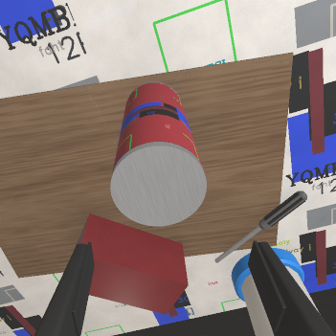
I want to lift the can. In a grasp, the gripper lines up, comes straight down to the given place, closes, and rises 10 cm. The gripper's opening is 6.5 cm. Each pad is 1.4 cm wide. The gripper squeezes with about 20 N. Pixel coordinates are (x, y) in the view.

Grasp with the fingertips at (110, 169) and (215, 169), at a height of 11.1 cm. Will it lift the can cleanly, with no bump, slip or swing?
Yes.
